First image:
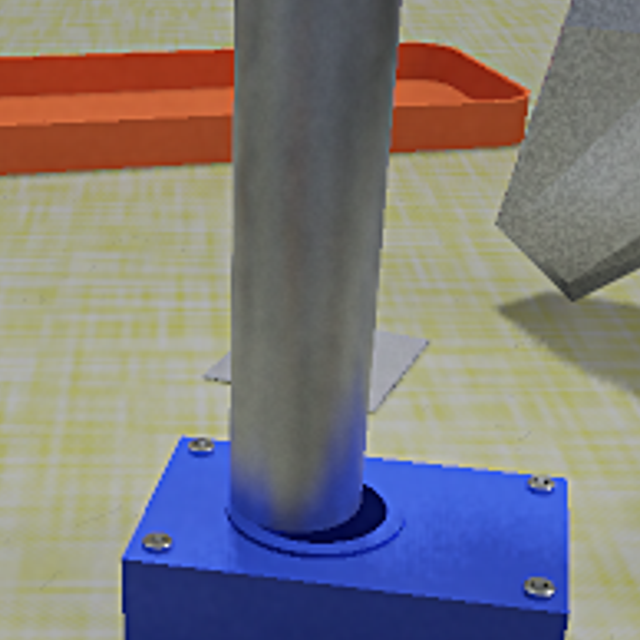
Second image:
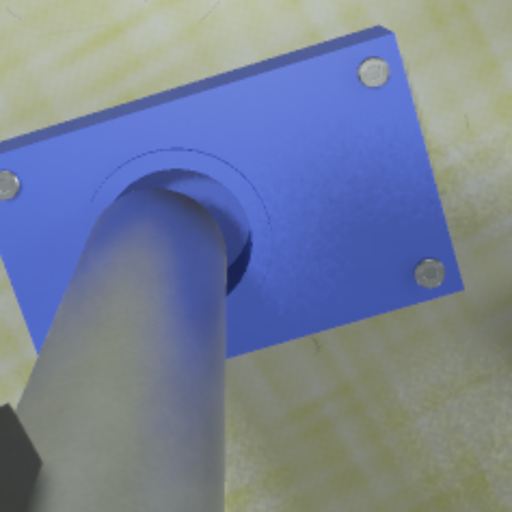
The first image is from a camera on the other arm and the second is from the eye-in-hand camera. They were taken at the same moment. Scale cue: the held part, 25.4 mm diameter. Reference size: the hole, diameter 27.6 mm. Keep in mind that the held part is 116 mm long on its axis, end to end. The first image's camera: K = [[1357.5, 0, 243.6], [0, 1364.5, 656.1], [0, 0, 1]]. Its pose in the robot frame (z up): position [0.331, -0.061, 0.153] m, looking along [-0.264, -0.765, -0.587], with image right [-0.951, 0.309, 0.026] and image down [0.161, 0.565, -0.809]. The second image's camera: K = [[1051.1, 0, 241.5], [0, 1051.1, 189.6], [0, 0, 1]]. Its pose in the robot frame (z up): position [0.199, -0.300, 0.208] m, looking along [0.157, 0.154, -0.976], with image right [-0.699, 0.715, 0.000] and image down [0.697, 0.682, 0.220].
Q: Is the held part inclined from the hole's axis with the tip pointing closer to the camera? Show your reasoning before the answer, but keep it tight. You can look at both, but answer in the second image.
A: Tip at (156, 255)
50 mm back along its center line: (132, 375)
If it were straight, that would be at (127, 359)
The difference has a component of 14.0 px farther from the camera
At about 6.92 px/mm, that's 14.0 / 6.92 = 2.0 mm
Its rear end leans asin(2.0 / 50) = 2° that way, so its tip points closer to the camera
Answer: Yes
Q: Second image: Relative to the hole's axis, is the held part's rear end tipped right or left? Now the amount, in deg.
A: Right, 1°
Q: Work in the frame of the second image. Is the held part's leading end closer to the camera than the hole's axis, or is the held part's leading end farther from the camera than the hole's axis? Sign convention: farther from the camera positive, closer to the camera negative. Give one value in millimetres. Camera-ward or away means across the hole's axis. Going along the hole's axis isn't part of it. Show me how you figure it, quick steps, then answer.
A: The second image: tip at (156, 255), hole at (177, 242)
The first image: tip at (295, 495), hole at (316, 506)
Let g be the gap along the axis, d the offset away from the second image's camera, and s the offset to the right in the second image
s ≈ -3.0 mm
In the second image it looks 3.2 mm out along the axis: 0.27 g + 0.96 d + 0.03 s = 3.2
In the first image it looks 1.8 mm out along the axis: 0.87 g - 0.39 d - 0.3 s = 1.8
Solving: g = 2.3 mm, d = 2.8 mm
Answer: 2.8
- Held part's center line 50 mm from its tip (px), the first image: (307, 240)
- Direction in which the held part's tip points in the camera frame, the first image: [-0.02, 0.78, 0.62]
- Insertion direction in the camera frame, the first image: [-0.03, 0.81, 0.59]
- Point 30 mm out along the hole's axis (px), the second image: (165, 294)
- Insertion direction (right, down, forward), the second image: [0.00, -0.22, 0.98]
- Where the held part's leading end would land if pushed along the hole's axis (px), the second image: (157, 252)
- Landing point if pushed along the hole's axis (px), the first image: (294, 505)
